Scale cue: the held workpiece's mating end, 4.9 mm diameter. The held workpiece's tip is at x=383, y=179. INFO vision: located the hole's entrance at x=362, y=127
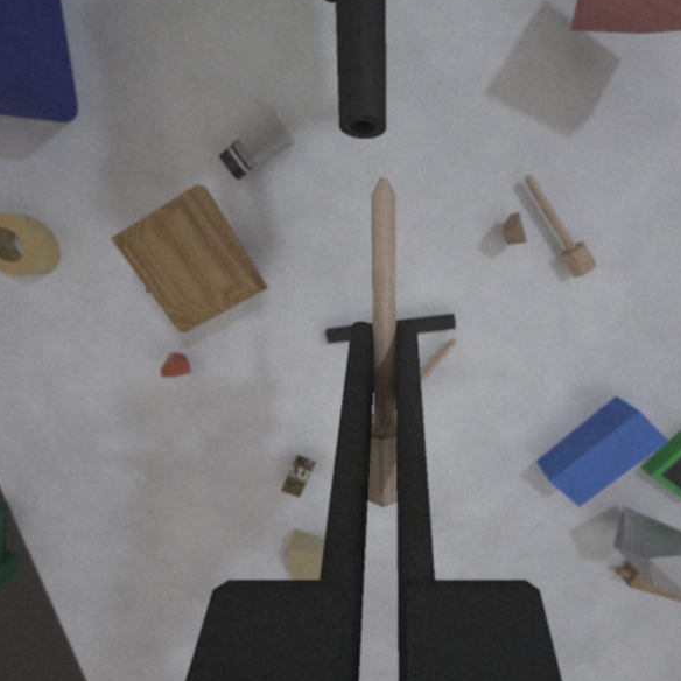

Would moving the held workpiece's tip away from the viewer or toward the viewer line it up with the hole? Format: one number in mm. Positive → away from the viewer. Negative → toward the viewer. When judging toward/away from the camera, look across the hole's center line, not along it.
4.8
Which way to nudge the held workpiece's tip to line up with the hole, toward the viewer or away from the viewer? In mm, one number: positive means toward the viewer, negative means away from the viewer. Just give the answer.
-4.8
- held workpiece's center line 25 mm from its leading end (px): x=384, y=309
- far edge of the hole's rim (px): x=363, y=133
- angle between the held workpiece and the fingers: 52 degrees
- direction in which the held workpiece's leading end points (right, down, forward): [0.00, -0.98, -0.18]
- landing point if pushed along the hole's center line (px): x=383, y=114
